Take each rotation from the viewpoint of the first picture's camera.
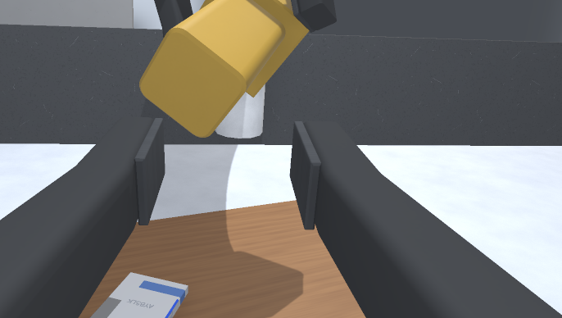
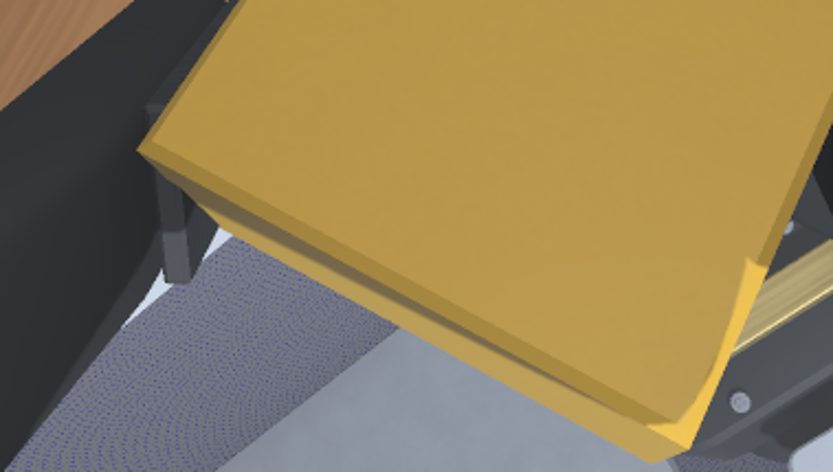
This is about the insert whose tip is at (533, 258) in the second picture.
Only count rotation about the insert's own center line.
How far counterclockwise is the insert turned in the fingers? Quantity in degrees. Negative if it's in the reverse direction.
26.1
